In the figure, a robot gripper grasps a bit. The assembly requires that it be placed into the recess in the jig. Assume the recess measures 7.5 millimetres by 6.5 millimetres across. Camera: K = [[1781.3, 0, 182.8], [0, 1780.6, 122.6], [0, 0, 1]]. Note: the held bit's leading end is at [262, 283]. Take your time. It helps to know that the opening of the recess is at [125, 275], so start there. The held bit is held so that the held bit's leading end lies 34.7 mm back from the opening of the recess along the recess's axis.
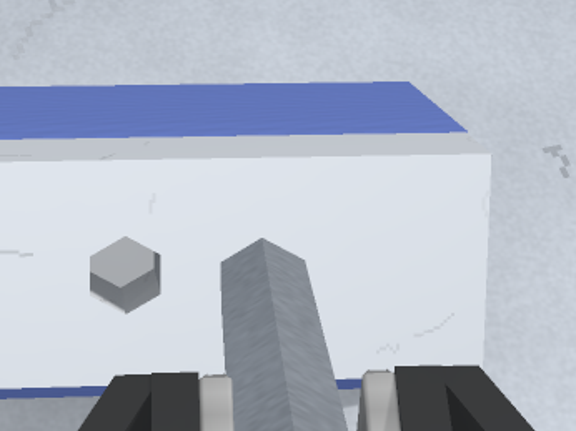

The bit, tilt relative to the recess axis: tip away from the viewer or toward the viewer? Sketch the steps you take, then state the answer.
If it were straight, the bit would be seen about 19° from end-on
It's seen about 15° from end-on
Its back end leans 19 - 15 = 4° toward the viewer, so its tip points away from the viewer
=> away
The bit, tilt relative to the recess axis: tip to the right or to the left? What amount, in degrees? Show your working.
Tip at [262, 283]
20 mm back along its center line: [275, 368]
If it were straight, that would be at [307, 379]
The difference has a component of 26.9 px to the left
At about 16.39 px/mm, that's 26.9 / 16.39 = 1.6 mm
Its back end leans asin(1.6 / 20) = 5° that way, so its tip points to the right
=> right, 5°
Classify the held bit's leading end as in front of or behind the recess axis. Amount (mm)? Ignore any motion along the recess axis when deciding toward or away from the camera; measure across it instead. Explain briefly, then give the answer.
Tip at [262, 283], recess at [125, 275]
Gap along the axis ≈ 34.7 mm
Pushed straight in, it lands at [211, 172]
Its miss has a component of 71.8 px toward the viewer
Scale that way ≈ 10.55 px/mm
Offset = 71.8 / 10.55 = 6.8 mm
=> in front, 6.8 mm
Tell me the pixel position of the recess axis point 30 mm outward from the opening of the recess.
[149, 390]
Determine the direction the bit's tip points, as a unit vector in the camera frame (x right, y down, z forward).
[0.00, -0.17, 0.99]
